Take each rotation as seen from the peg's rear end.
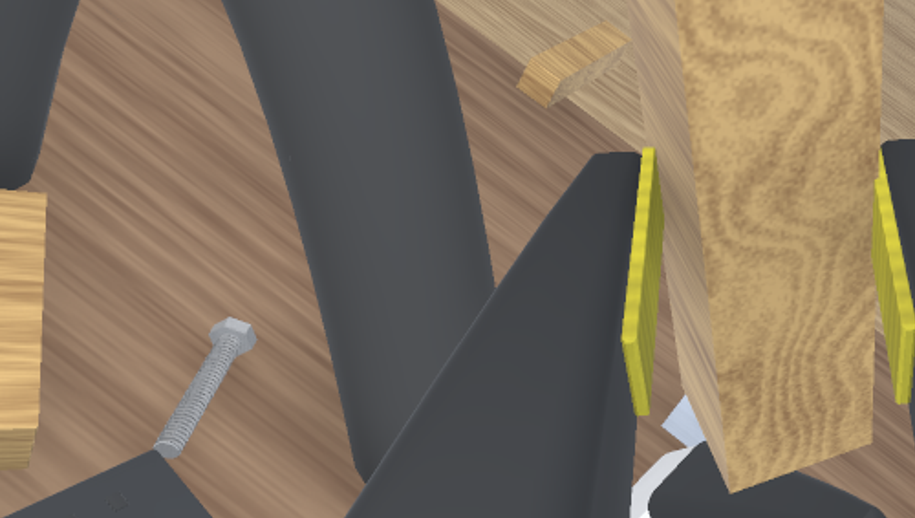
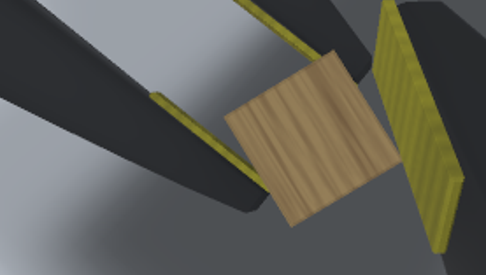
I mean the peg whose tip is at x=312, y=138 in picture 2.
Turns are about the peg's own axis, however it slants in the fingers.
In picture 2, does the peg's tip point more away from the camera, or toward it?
toward

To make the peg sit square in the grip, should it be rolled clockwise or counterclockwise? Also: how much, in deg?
20.0° clockwise
